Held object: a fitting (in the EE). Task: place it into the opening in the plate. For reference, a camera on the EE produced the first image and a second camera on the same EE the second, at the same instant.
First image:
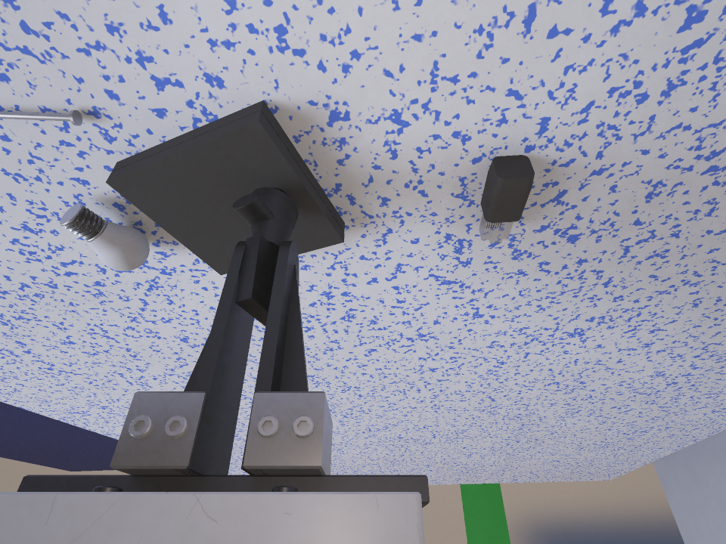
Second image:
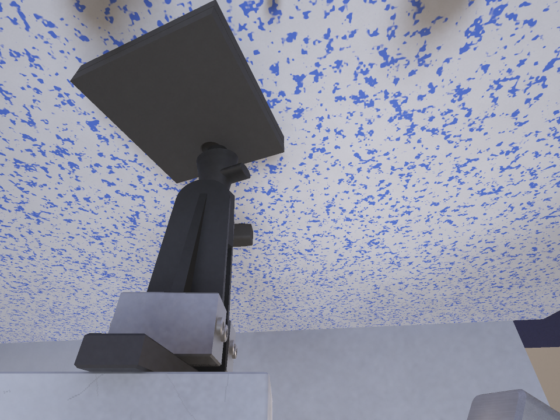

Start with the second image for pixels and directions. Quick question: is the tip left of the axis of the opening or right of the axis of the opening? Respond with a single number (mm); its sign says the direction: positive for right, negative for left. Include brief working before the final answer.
Tip at (218, 151), opening at (212, 150)
Gap along the axis ≈ 0.5 mm
Pushed straight in, it lands at (218, 150)
Its miss has a component of 5.7 px right
Scale that way ≈ 2.06 px/mm
Offset = 5.7 / 2.06 = 2.8 mm
=> 2.8
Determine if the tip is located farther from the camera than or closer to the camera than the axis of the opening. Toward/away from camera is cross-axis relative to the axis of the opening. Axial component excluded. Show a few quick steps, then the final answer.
The second image: tip at (218, 151), opening at (212, 150)
The first image: tip at (275, 197), opening at (277, 202)
Let g be the gap along the axis, d the offset away from the second image's camera, and s the offset to the right in the second image
s ≈ 2.8 mm
In the second image it looks -0.3 mm out along the axis: 0.71 g + 0.71 d - 0.01 s = -0.3
In the first image it looks -1.0 mm across the axis (right is positive): 1.0 d - 0.01 s = -1.0
Solving: g = 0.6 mm, d = -1.0 mm
=> closer
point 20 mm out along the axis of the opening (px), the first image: (270, 241)
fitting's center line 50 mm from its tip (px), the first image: (262, 306)
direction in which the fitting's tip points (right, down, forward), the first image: [-0.06, -0.78, 0.62]
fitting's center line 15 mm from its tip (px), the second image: (216, 175)
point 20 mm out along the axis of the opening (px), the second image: (206, 181)
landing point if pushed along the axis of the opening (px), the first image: (275, 196)
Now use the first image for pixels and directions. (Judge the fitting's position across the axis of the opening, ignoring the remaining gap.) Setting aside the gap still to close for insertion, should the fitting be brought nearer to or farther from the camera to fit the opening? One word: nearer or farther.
farther
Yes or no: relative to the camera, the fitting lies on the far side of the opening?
No
